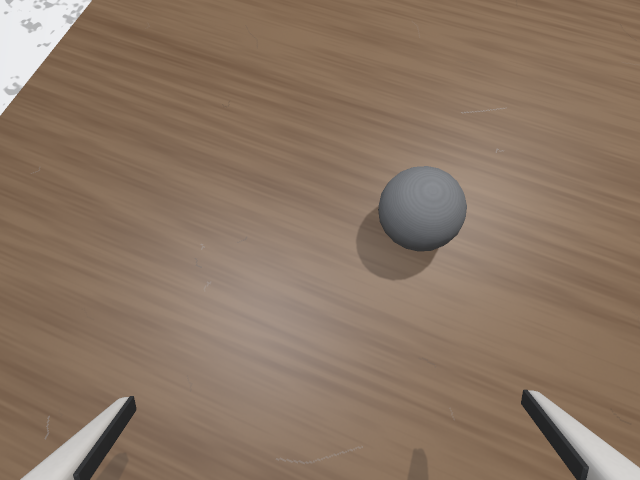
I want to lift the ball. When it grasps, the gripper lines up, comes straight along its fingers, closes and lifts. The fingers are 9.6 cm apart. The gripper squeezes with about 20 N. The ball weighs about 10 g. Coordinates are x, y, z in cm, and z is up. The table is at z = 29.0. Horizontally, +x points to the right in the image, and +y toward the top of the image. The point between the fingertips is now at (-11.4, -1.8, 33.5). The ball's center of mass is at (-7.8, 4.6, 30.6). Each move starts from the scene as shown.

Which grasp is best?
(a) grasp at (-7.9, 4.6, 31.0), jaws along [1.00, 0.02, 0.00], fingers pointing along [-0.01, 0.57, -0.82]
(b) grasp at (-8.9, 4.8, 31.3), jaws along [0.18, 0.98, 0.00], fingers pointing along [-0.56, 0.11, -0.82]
(a)

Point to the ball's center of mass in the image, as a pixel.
(421, 209)
